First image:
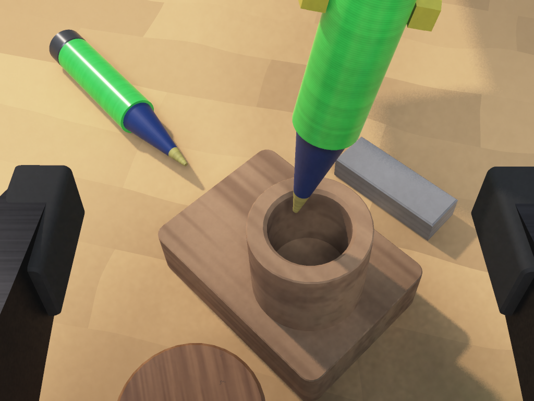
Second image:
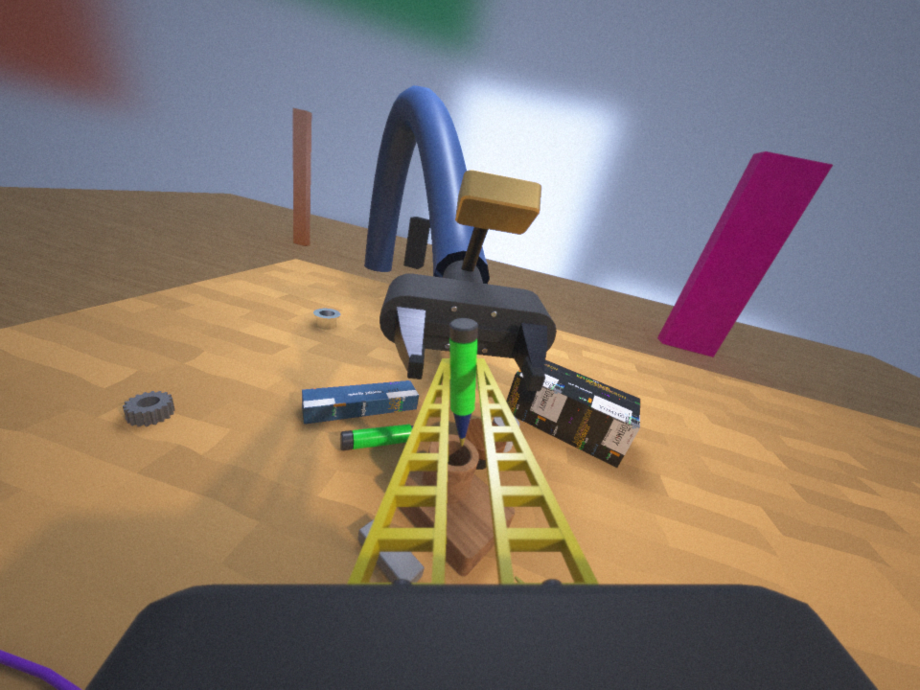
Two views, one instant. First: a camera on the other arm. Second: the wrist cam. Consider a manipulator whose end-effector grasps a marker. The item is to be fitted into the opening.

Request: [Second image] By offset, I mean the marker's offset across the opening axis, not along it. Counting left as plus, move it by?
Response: 3.8 mm
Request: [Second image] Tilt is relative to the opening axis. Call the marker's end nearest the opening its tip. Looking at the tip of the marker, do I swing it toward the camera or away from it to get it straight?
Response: Toward
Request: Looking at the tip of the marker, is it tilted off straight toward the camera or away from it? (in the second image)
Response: Away
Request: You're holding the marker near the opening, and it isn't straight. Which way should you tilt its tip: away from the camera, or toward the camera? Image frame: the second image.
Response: toward
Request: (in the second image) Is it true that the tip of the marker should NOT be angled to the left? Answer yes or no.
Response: no
